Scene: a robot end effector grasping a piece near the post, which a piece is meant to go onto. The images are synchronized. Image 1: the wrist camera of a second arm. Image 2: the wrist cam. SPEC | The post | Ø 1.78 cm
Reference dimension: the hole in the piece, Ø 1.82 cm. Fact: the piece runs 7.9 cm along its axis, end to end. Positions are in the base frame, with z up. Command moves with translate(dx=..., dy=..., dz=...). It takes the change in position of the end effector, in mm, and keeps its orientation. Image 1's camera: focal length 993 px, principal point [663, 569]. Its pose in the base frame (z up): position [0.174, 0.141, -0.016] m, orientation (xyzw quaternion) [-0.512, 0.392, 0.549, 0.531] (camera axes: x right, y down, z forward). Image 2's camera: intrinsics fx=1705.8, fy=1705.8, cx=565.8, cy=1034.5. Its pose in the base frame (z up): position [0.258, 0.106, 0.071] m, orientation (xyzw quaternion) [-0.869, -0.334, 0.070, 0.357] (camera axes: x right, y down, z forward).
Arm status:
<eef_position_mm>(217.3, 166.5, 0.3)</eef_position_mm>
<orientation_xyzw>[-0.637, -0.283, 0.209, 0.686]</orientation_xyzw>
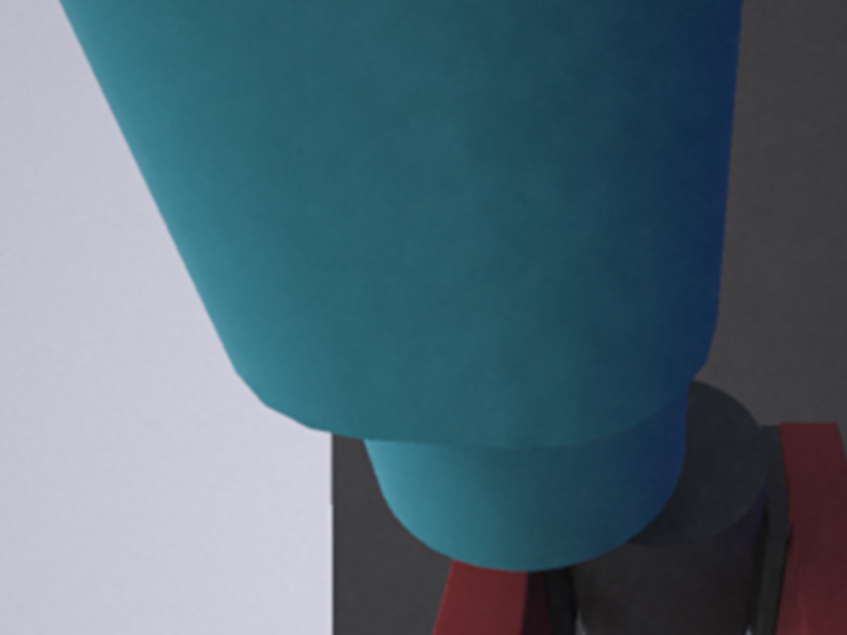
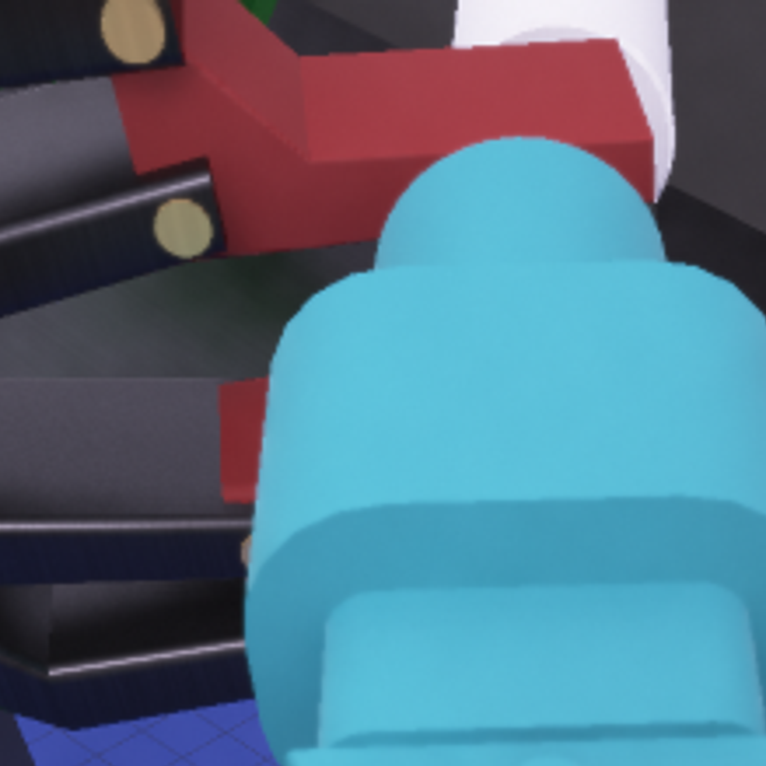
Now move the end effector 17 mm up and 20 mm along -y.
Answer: translate(dx=0.0, dy=-20.0, dz=17.0)
